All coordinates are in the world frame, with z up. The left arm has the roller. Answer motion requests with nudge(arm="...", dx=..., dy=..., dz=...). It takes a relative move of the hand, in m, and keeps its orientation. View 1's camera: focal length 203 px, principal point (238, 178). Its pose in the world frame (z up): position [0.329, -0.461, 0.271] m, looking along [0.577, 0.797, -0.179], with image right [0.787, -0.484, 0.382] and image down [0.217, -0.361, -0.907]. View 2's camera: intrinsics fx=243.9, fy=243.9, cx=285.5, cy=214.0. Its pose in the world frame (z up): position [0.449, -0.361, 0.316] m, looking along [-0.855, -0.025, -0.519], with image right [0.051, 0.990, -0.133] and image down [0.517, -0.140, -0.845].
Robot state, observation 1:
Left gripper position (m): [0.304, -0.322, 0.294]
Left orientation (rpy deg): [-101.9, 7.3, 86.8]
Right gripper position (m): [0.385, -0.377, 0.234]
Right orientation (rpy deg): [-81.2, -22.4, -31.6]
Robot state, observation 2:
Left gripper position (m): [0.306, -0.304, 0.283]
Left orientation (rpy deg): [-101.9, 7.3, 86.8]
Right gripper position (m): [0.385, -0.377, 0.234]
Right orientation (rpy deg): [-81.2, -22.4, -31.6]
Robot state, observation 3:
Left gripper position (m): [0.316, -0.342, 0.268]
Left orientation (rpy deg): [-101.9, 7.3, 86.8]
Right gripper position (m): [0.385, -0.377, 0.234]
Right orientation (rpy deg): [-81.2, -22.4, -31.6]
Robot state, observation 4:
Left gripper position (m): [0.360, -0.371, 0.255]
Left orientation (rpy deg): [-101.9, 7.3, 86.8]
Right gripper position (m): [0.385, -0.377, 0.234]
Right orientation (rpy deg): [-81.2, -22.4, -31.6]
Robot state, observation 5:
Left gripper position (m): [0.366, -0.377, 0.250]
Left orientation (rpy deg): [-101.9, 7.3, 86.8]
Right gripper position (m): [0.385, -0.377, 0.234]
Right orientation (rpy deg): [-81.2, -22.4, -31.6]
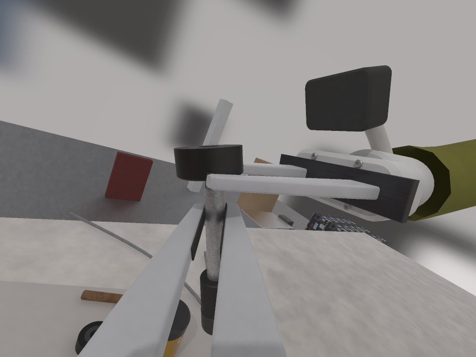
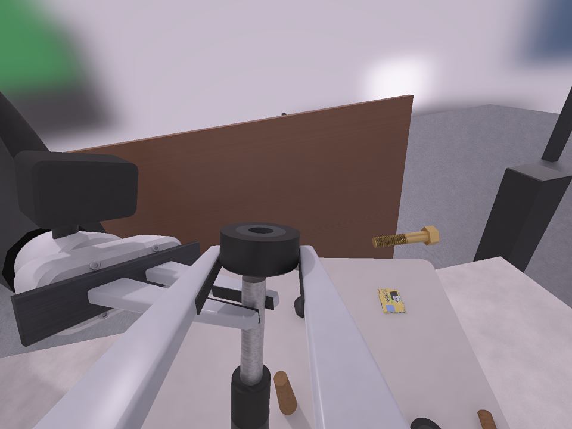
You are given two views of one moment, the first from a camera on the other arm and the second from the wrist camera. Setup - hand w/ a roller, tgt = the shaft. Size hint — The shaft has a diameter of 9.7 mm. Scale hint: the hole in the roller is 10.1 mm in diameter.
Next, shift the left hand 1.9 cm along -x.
nudge(arm="left", dx=-0.019, dy=0.000, dz=0.000)

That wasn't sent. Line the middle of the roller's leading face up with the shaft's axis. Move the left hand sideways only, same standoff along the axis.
nudge(arm="left", dx=0.001, dy=-0.002, dz=0.001)
